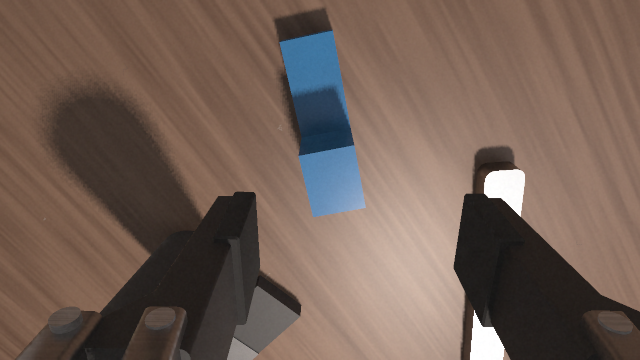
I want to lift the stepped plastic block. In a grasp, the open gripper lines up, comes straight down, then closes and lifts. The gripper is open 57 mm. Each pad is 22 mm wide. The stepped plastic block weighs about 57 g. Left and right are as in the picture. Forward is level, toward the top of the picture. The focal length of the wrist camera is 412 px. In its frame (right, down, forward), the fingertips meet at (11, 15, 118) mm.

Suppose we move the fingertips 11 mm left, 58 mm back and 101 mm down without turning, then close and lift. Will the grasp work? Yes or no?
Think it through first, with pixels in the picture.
Open fingertips: (270, 230) and (371, 231)
Their height above the table: 32 mm
Way in: clear.
Between the pads: nothing. They close 4 mm to the side of it.
Answer: No

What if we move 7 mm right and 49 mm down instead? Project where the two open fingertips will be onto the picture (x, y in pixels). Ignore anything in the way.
(294, 168) and (439, 169)

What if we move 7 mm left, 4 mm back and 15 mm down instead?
(243, 218) and (419, 220)

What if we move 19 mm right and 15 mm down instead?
(323, 207) and (502, 208)

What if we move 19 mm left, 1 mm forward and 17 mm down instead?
(206, 200) and (383, 202)
